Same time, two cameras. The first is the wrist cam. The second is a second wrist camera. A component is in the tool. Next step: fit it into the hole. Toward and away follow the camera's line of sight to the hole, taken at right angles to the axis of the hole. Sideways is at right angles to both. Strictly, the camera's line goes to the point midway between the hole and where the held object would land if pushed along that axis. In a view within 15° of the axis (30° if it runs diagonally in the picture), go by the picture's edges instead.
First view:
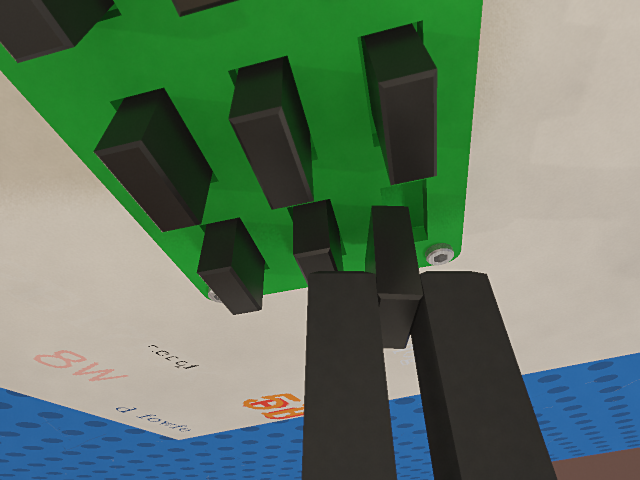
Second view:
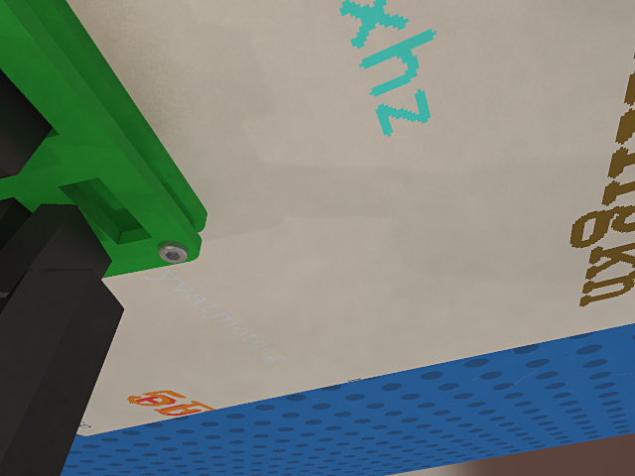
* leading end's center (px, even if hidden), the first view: (384, 234)
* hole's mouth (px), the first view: (405, 216)
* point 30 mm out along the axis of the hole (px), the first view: (443, 348)
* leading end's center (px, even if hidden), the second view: (80, 232)
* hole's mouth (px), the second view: (109, 214)
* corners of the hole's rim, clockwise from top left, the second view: (57, 186), (98, 177), (152, 237), (117, 244)
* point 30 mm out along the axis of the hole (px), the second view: (50, 345)
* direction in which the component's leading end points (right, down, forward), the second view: [0.05, -0.71, 0.70]
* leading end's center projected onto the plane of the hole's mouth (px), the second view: (87, 219)
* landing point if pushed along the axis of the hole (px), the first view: (381, 220)
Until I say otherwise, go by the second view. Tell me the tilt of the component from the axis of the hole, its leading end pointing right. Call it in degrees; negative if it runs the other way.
+6.5
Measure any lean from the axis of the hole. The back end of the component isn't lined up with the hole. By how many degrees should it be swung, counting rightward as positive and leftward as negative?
+6.5°
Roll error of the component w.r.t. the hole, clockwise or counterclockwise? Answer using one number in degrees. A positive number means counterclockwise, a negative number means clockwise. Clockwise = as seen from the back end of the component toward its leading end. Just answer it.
-12.7
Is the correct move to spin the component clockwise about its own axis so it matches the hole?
no
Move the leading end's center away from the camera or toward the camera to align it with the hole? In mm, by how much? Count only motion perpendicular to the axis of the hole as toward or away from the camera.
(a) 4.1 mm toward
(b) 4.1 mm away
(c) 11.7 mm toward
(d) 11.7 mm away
a
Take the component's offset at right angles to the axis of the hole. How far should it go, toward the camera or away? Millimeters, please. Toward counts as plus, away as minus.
+4.1 mm
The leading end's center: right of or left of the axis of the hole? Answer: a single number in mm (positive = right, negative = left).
-3.4
